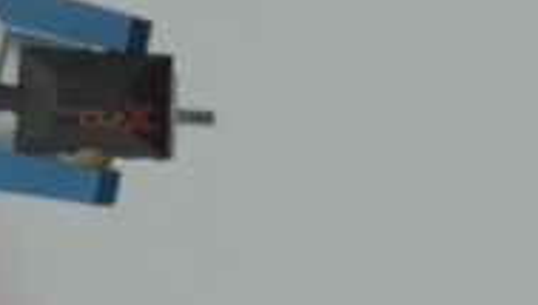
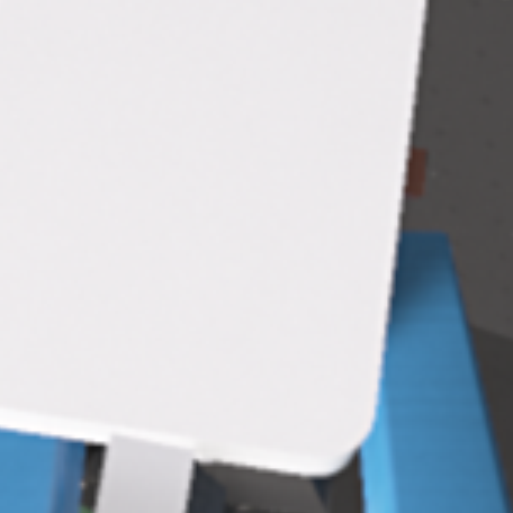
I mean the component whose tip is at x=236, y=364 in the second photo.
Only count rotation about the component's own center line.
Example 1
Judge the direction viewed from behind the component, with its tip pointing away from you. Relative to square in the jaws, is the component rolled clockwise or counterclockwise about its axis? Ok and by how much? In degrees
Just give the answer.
clockwise, 9.1°
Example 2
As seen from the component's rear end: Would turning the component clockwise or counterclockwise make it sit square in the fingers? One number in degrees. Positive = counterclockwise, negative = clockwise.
+9.1
